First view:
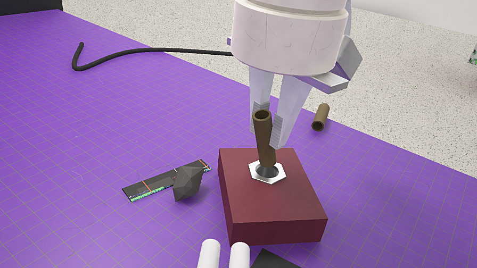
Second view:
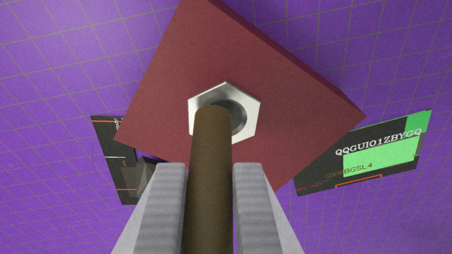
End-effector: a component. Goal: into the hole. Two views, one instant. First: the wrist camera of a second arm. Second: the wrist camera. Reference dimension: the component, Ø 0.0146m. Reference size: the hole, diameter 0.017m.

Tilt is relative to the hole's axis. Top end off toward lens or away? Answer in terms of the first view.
toward

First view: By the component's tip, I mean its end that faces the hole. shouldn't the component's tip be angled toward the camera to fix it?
yes

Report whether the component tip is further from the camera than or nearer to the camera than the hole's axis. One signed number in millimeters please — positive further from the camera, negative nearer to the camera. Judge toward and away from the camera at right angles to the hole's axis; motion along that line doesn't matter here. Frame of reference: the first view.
6.2

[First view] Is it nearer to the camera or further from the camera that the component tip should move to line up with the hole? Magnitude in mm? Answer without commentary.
Nearer, 6.2 mm

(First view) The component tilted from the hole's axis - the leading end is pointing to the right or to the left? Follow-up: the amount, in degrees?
Right, 12.4°

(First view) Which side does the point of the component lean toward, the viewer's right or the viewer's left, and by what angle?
The viewer's right, 12.4°
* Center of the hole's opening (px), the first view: [267, 170]
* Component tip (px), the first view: [267, 161]
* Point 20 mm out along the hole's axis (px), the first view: [270, 151]
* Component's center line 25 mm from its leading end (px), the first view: [265, 140]
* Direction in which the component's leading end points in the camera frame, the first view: [0.15, 0.74, 0.66]
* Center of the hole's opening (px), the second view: [223, 119]
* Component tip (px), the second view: [213, 117]
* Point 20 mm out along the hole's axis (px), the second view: [225, 151]
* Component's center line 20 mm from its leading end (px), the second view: [210, 162]
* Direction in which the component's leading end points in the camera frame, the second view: [0.00, -0.80, 0.59]
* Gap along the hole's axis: 4.9 mm
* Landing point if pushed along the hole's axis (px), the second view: [213, 110]
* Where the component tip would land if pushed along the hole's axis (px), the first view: [267, 165]
